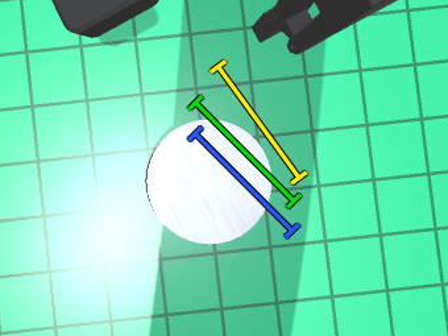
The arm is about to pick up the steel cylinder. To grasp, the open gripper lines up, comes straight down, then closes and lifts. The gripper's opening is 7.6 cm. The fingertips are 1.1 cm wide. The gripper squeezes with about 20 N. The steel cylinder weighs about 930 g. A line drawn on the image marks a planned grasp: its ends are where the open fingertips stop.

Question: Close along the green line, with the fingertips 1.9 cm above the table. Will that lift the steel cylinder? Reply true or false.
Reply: false
